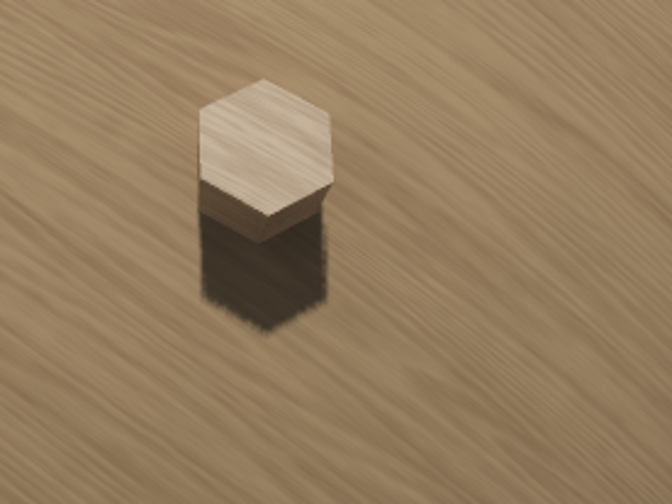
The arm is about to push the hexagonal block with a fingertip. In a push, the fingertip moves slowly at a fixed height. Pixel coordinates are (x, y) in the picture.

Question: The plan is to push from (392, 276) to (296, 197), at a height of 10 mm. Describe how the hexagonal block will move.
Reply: It slides along with almost no turn.
